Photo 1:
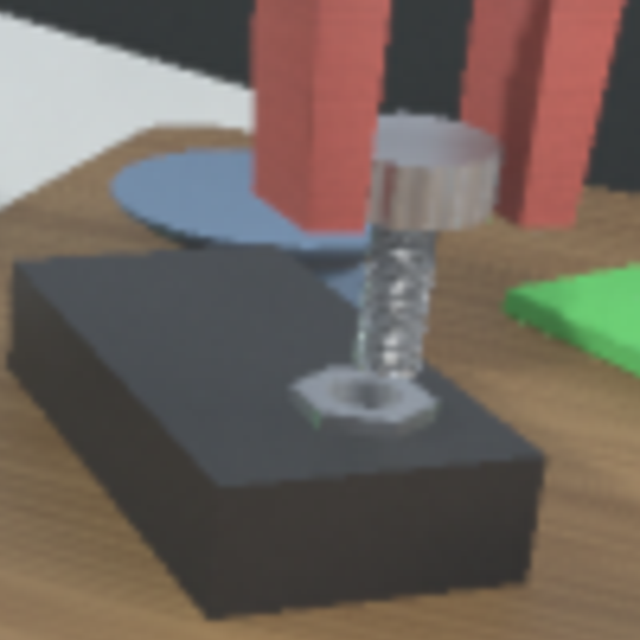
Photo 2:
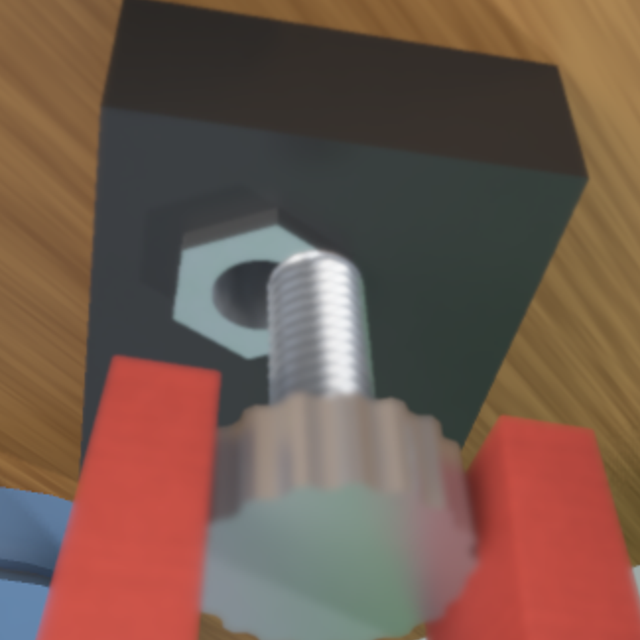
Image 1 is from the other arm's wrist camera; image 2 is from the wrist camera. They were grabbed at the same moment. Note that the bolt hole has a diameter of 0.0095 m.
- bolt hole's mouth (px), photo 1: (364, 393)
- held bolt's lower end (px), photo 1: (386, 365)
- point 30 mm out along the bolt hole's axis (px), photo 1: (392, 161)
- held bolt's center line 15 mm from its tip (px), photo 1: (401, 247)
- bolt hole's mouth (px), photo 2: (261, 296)
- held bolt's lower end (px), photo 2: (315, 284)
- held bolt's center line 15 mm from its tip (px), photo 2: (323, 421)
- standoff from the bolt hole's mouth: 8.1 mm
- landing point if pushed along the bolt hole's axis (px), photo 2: (314, 219)
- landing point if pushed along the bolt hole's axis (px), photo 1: (378, 428)

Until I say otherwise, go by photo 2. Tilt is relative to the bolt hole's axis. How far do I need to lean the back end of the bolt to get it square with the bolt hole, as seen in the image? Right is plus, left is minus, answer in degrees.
-2°

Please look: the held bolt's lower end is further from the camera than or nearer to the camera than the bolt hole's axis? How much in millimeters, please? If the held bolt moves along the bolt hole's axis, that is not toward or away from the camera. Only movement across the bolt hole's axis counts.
9.7 mm nearer

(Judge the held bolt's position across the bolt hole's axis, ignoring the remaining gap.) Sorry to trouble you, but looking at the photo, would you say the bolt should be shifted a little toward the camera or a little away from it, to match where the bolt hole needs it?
away

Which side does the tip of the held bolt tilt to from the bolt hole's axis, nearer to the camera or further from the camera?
further

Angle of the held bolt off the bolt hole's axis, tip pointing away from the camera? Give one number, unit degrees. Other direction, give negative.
3
